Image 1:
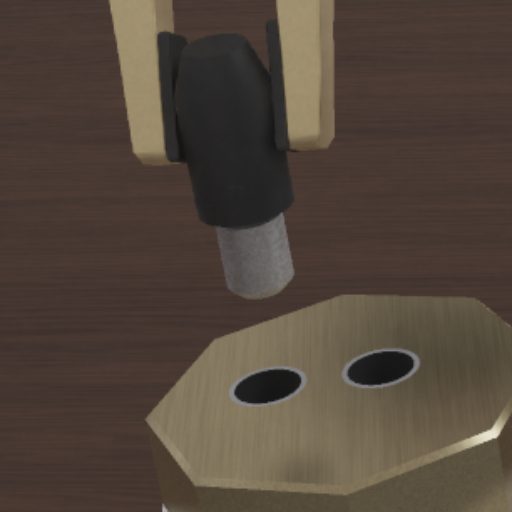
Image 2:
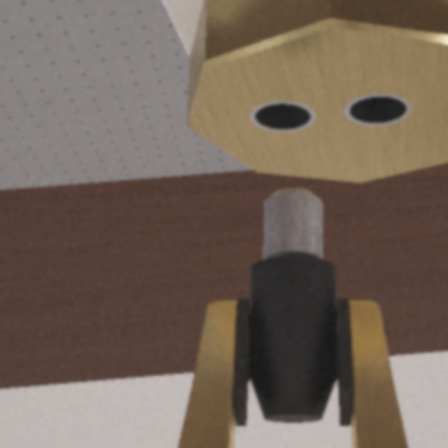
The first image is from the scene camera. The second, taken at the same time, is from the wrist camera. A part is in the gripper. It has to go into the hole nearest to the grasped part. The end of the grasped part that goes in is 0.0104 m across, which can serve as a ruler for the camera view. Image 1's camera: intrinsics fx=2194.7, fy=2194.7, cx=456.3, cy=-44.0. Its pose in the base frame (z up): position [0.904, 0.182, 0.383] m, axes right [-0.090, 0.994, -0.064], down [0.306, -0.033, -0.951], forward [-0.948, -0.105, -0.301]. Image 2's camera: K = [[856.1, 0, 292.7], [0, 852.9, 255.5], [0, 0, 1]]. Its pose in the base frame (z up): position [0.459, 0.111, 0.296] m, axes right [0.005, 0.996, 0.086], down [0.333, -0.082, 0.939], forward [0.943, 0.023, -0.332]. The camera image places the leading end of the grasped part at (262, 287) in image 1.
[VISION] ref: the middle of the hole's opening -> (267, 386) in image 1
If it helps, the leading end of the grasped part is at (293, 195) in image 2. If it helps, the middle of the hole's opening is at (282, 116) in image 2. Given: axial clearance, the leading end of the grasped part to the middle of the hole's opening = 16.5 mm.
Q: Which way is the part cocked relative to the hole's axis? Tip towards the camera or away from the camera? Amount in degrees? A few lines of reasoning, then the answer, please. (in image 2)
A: If it were straight, the part would be seen about 67° from end-on
It's seen about 67° from end-on
Its tail end leans 67 - 67 = 0°
=> 0 degrees
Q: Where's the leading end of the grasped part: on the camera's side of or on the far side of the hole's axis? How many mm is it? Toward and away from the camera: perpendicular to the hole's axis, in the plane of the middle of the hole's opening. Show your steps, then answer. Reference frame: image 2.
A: Image 2: tip at (293, 195), hole at (282, 116)
Image 1: tip at (262, 287), hole at (267, 386)
Let g be the gap along the axis, d the offset away from image 2's camera, and s the offset to the right in image 2
s ≈ 1.9 mm
In image 2 it looks 14.1 mm out along the axis: 0.88 g + 0.47 d = 14.1
In image 1 it looks 14.8 mm out along the axis: 0.89 g - 0.45 d - 0.13 s = 14.8
Solving: g = 16.5 mm, d = -0.9 mm
=> 0.9 mm to the camera's side
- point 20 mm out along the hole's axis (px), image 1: (245, 271)
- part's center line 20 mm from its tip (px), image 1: (239, 169)
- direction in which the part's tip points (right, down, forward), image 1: [0.15, 0.94, 0.30]
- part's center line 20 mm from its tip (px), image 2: (293, 301)
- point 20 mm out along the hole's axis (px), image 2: (282, 215)
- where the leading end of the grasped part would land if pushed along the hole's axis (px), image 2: (293, 114)
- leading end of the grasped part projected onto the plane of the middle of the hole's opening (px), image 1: (281, 382)
